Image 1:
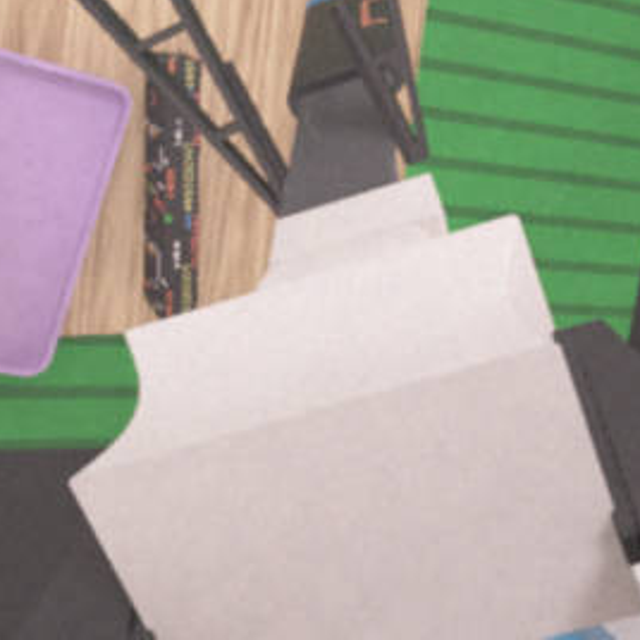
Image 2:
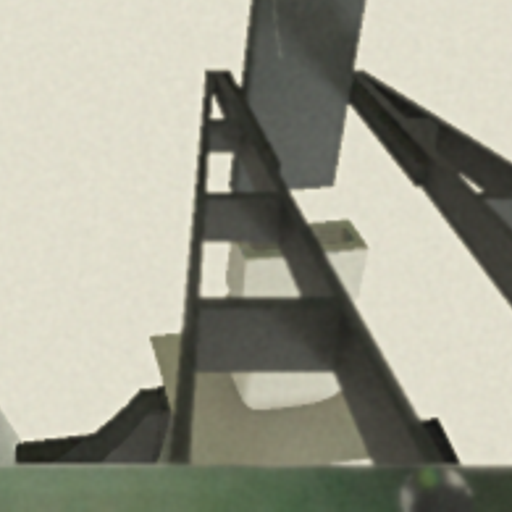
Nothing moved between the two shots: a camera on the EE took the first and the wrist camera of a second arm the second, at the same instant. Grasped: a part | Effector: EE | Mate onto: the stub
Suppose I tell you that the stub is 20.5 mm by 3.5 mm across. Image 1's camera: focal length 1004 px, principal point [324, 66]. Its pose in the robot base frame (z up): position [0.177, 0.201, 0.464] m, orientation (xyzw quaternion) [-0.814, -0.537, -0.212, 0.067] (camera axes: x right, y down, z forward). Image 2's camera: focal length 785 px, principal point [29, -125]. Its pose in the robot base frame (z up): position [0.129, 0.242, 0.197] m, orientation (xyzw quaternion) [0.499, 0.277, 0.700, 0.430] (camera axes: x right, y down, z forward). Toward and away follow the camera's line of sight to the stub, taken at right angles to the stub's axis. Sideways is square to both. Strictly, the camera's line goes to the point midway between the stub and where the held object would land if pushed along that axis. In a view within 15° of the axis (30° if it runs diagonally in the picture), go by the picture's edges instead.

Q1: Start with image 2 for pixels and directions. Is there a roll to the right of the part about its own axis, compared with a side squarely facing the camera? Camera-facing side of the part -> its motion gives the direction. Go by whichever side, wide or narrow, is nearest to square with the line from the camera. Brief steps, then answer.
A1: Across its leading end, its midline runs from [238, 244] to [360, 232]
Square to the camera, that would run from [235, 217] to [368, 260]
So it's rolled about 32° to the right
=> Yes

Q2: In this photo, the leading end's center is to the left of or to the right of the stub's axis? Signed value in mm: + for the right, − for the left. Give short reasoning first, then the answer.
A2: Leading end at [299, 238], stub at [281, 184]
Gap along the axis ≈ 11.5 mm
Pushed straight on, it lands at [307, 189]
Its miss has a component of 26.7 px to the right
Scale that way ≈ 5.71 px/mm
Offset = 26.7 / 5.71 = 4.7 mm
=> 4.7

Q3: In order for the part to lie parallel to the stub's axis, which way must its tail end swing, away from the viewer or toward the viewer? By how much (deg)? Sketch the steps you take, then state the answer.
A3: Leading end at [299, 238]
50 mm back along its center line: [268, 418]
If it were straight, that would be at [270, 423]
The difference has a component of 4.4 px away from the viewer
At about 4.23 px/mm, that's 4.4 / 4.23 = 1.0 mm
Its tail end leans asin(1.0 / 50) = 1° that way, so its leading end points toward the viewer
=> 1 deg toward

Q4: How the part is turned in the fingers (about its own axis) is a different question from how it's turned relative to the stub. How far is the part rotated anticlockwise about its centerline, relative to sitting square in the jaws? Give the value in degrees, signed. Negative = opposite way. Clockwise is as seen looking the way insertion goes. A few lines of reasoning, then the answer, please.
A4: Across its leading end, its midline runs from [238, 244] to [360, 232]
Square in the fingers, that would run from [238, 244] to [360, 232]
So it's rolled about 0°
=> 0
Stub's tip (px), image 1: [338, 204]
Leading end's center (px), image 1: [359, 218]
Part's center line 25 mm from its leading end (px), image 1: [360, 308]
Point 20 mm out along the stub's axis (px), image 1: [335, 264]
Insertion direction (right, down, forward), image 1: [0.04, -0.30, 0.95]
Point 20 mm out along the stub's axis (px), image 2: [269, 267]
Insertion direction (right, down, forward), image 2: [0.01, -0.95, -0.33]
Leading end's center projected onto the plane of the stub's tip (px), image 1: [360, 186]
